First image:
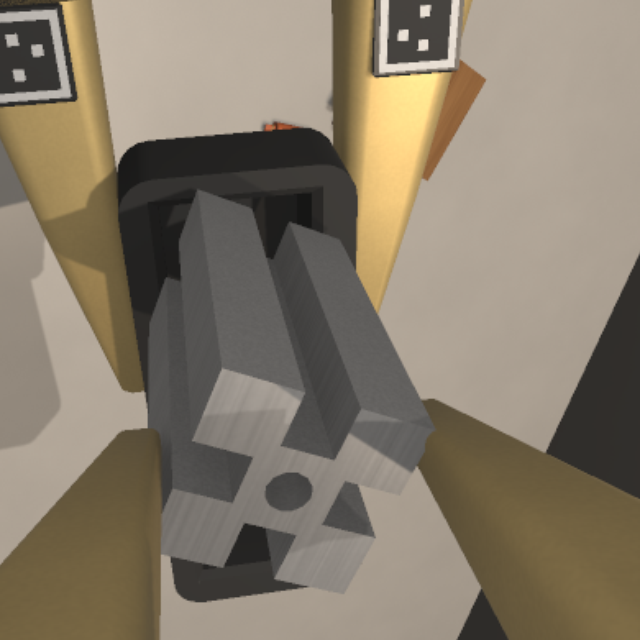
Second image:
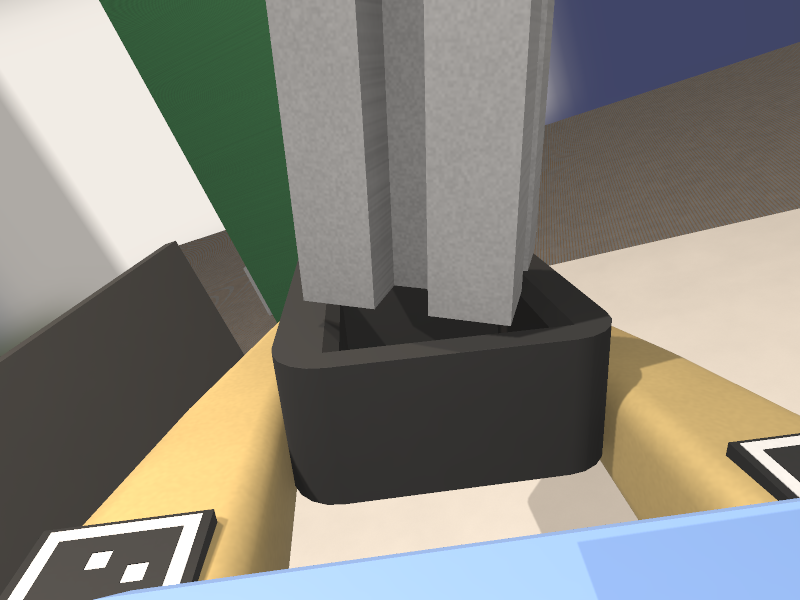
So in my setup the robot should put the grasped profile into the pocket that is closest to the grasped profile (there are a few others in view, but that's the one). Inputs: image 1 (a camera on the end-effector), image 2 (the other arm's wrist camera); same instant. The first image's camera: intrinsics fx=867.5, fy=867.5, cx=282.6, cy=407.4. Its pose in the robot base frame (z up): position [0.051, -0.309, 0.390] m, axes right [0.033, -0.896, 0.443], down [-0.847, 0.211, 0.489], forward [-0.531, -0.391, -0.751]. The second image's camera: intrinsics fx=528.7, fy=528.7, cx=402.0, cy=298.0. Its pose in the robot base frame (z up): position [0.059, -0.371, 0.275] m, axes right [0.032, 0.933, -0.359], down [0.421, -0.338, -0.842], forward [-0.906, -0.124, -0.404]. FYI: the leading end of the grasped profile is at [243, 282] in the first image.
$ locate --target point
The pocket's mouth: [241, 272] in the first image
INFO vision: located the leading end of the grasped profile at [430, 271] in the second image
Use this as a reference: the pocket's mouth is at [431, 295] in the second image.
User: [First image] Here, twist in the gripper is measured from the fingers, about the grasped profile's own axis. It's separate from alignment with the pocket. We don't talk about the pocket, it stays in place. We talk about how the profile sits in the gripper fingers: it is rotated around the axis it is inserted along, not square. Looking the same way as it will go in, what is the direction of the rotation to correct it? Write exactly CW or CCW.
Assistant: CCW
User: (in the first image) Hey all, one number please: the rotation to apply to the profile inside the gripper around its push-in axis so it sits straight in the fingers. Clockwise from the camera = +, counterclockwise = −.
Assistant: -24.6°
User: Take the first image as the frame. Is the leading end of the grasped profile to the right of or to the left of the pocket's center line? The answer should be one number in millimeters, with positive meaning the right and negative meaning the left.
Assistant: -0.1
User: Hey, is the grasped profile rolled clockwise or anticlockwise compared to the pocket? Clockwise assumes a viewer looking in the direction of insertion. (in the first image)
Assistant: Clockwise
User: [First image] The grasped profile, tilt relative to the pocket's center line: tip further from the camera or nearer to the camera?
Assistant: Further
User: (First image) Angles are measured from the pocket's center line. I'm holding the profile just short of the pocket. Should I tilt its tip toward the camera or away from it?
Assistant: Toward the camera.
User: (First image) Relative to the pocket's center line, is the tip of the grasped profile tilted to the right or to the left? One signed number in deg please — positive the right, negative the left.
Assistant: 0.9
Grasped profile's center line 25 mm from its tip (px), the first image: [255, 338]
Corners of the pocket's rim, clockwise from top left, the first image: [158, 210], [313, 196], [314, 327], [175, 343]
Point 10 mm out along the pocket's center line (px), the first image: [247, 296]
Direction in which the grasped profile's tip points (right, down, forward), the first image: [-0.13, -0.52, 0.84]
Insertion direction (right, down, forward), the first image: [-0.16, -0.59, 0.79]
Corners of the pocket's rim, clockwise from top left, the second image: [339, 276], [497, 260], [555, 320], [337, 344]
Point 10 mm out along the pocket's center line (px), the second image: [427, 235]
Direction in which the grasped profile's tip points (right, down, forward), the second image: [0.03, 0.90, 0.43]
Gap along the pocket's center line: 4.0 mm
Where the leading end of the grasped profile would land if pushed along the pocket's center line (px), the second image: [431, 294]
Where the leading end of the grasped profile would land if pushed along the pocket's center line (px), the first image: [240, 273]
